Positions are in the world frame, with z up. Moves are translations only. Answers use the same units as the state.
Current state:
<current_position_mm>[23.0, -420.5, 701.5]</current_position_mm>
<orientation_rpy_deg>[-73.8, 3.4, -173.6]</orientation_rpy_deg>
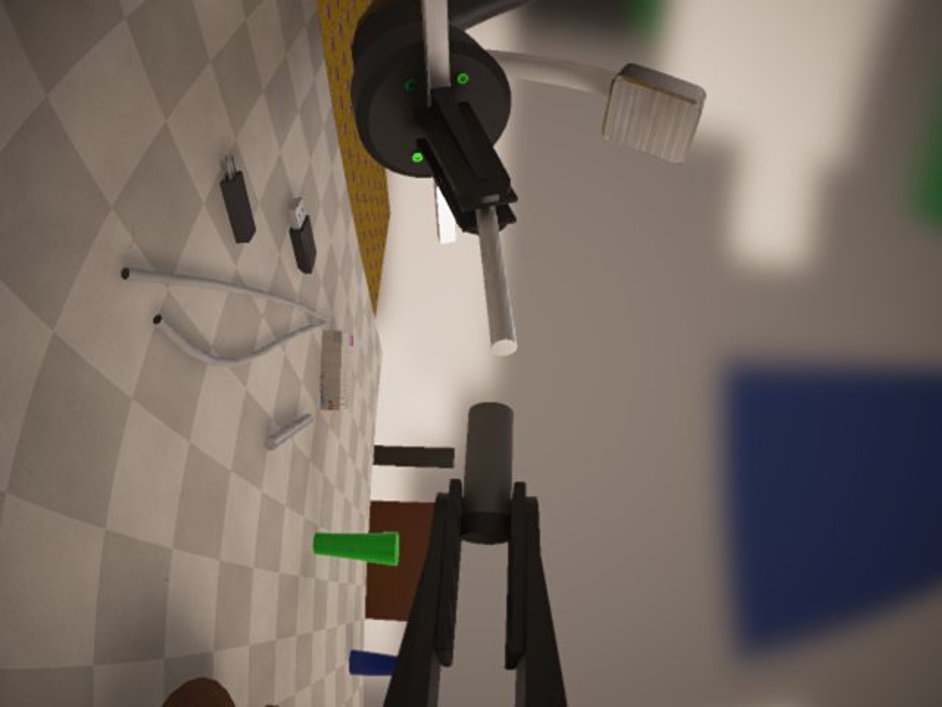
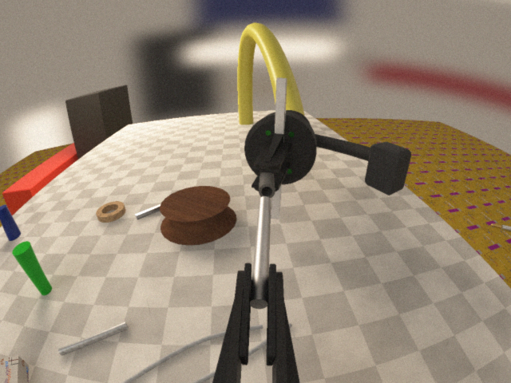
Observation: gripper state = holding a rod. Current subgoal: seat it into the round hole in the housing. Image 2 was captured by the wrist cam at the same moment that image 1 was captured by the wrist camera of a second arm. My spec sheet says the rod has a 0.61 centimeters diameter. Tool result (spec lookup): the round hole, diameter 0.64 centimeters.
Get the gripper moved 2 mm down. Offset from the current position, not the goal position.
[0.0, 0.0, -2.0]
